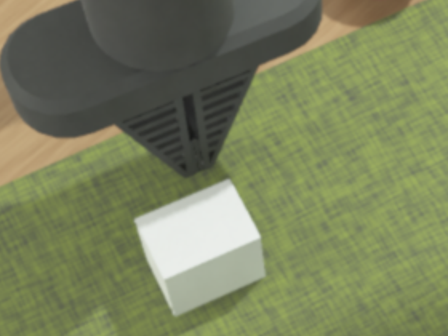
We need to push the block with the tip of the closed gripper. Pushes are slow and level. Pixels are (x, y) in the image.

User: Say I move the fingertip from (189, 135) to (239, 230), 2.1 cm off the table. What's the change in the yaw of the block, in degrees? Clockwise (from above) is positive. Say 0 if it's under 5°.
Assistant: 33
